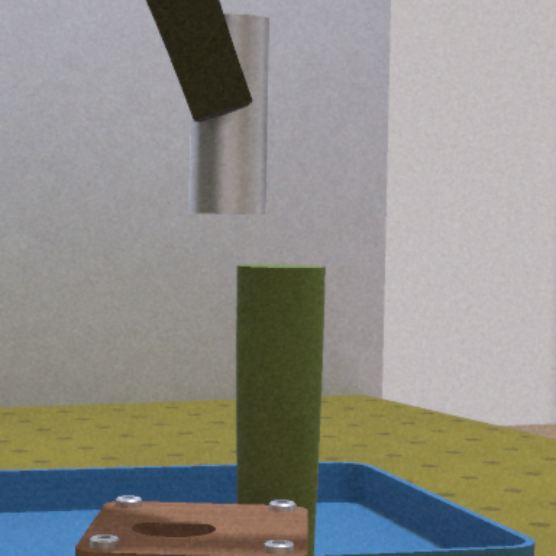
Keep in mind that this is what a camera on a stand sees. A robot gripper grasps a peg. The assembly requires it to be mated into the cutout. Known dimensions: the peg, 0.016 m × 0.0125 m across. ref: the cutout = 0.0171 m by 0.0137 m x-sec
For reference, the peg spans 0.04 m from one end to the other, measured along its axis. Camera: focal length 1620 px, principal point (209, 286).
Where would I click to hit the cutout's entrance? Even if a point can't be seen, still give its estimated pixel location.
(173, 528)

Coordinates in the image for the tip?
(227, 213)

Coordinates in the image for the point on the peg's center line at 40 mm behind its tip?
(230, 18)

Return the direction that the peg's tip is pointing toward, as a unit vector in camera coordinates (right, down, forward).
[-0.02, 1.00, 0.05]

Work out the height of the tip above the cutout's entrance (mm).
63.9 mm

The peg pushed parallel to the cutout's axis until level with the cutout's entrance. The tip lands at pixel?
(222, 520)

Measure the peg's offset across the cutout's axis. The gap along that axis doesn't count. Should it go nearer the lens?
Yes

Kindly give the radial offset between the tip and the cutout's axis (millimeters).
13.2 mm
